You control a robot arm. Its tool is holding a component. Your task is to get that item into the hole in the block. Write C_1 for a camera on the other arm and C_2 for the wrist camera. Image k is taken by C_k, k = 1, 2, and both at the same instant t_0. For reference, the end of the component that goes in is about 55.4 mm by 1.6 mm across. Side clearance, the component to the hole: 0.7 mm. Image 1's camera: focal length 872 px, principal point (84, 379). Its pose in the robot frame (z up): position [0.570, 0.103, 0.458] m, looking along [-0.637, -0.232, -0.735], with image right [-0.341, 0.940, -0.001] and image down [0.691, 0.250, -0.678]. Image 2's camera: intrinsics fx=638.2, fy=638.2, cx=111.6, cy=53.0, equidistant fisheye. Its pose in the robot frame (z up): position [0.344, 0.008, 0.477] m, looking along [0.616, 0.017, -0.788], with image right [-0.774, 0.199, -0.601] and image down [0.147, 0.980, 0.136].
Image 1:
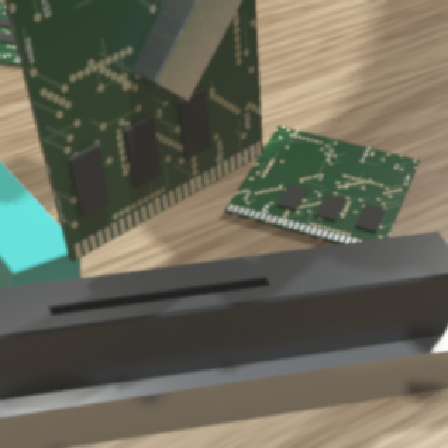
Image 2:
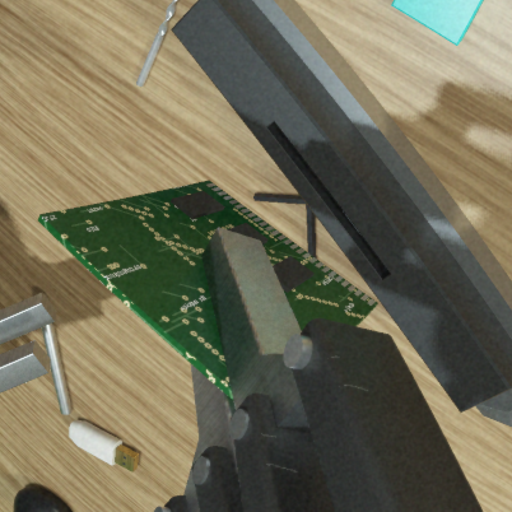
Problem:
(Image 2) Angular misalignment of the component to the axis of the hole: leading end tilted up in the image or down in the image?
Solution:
Down
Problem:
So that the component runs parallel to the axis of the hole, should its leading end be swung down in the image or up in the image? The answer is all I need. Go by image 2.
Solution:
Up
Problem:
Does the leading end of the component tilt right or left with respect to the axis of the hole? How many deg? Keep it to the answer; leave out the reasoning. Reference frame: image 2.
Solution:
Right, 4°
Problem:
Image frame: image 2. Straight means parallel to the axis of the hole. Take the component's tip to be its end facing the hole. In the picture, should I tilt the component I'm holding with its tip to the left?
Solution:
Yes
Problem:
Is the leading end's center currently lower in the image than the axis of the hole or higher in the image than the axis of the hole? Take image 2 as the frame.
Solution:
Lower
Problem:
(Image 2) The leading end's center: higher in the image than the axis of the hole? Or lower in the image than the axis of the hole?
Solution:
Lower
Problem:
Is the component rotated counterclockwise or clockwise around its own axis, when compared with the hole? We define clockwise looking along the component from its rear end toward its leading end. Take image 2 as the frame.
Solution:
Counterclockwise
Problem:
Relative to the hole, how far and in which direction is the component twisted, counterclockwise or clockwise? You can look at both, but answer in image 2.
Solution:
It's twisted 23° counterclockwise.
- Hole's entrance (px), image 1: (160, 295)
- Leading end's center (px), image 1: (169, 205)
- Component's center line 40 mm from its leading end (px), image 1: (146, 35)
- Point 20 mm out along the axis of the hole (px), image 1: (166, 232)
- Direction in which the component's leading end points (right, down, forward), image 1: [0.18, 0.70, 0.69]
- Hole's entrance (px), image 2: (329, 201)
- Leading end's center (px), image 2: (289, 241)
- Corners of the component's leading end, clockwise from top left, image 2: (211, 181), (376, 301), (372, 306), (209, 186)
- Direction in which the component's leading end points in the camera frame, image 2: [0.64, 0.05, 0.76]
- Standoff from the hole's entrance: 29 mm
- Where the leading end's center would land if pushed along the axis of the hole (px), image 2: (325, 203)
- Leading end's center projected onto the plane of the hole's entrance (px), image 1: (161, 299)
